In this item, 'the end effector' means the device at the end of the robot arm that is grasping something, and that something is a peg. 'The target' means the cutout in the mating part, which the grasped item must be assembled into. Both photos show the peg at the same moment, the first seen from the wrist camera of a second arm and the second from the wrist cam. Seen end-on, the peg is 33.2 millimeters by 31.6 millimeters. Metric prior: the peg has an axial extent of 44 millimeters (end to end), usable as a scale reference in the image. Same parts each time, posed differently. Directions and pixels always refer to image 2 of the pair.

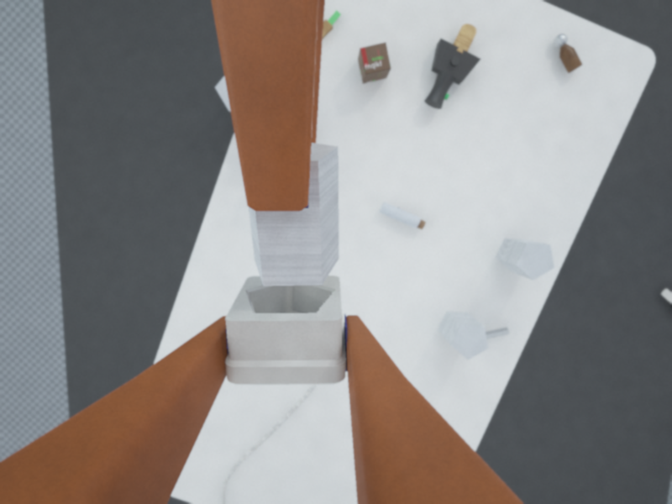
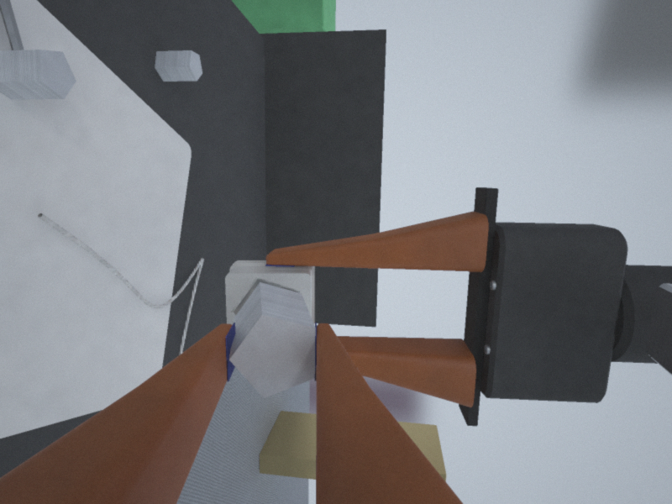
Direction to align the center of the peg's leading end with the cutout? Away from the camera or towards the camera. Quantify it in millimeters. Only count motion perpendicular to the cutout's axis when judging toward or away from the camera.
Away, 4 mm
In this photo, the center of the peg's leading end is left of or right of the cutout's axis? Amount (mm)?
Right, 2 mm
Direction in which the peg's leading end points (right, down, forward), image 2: [-0.20, -0.20, 0.96]

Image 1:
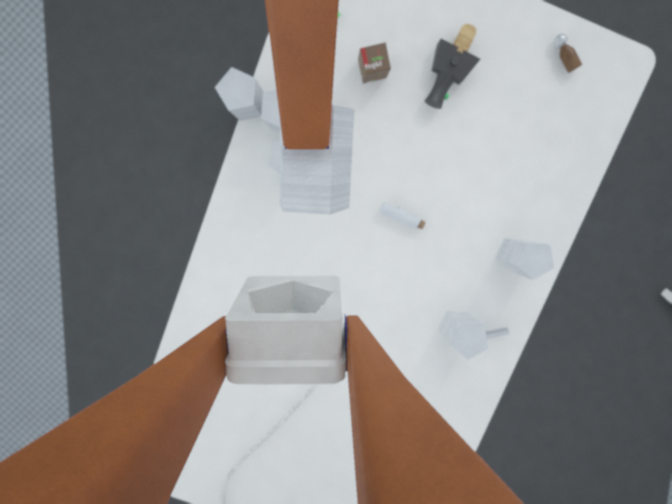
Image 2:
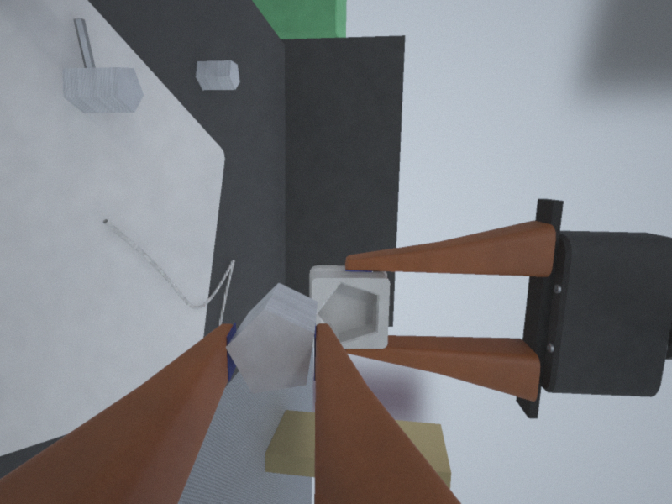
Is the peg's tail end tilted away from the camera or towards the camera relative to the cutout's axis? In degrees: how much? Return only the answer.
Towards, 2°
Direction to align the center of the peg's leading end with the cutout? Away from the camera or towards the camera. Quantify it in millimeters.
Away, 9 mm
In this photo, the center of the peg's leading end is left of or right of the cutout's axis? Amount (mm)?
Left, 34 mm
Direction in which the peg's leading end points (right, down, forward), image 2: [-0.02, -0.15, 0.99]

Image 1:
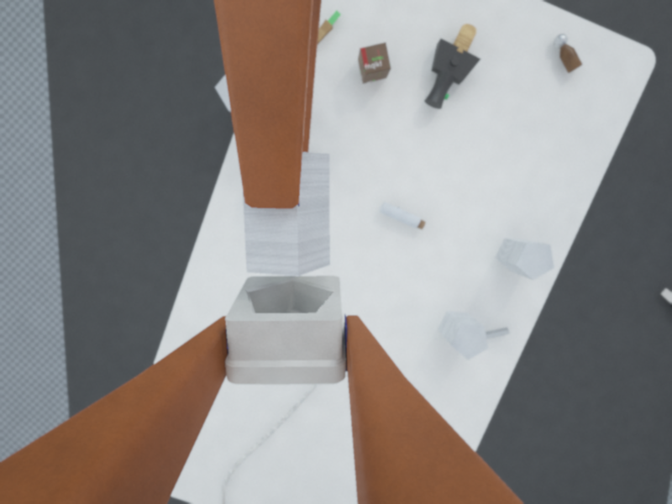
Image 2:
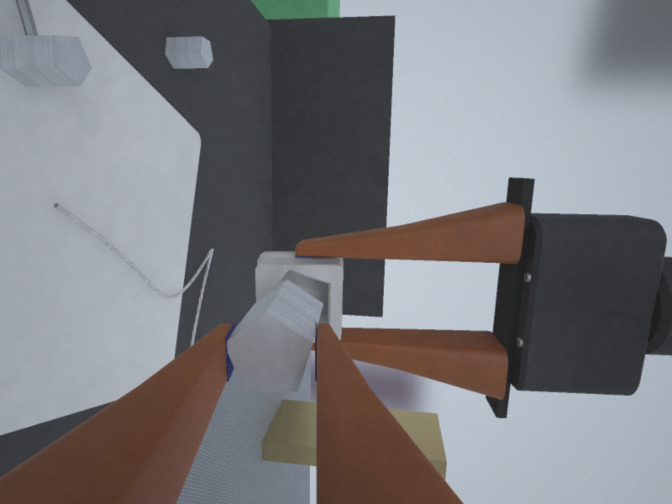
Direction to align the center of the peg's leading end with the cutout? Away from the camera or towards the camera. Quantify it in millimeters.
Towards, 2 mm
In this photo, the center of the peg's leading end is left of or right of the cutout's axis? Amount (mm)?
Left, 4 mm
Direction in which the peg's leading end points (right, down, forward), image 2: [0.06, -0.21, 0.98]
